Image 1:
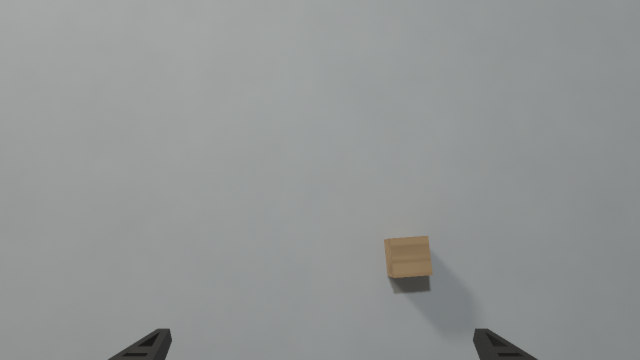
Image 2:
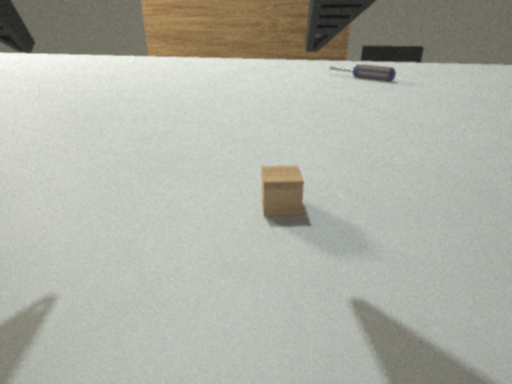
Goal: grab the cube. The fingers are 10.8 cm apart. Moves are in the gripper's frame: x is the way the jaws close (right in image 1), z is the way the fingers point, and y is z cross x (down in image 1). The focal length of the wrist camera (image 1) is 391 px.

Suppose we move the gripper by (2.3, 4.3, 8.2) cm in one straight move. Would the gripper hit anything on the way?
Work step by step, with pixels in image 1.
Path of the gripper's tip: (322, 334) to (360, 280)
Height above the table: 8.7 cm to -0.5 cm
After 9.0 cm, a finger hits the table at (451, 286).
Answer: Yes.

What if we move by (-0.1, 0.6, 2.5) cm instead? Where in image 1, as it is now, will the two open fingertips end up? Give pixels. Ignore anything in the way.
(190, 299) and (446, 299)
